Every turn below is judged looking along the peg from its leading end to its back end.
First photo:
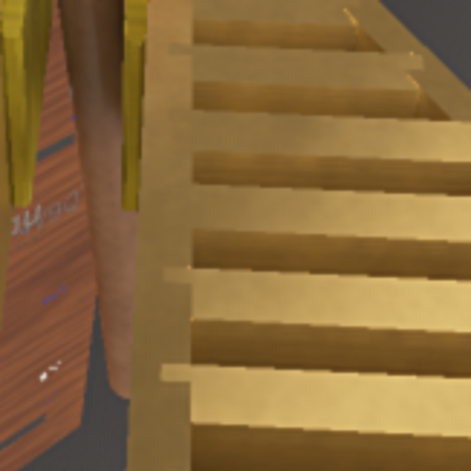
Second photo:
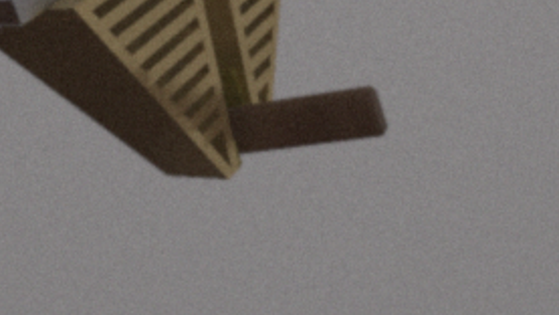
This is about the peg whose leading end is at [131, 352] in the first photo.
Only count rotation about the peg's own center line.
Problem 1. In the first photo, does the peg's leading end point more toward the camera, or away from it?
Away
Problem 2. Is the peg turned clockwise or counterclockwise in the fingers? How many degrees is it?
Clockwise, 9°
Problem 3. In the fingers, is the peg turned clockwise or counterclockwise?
Clockwise
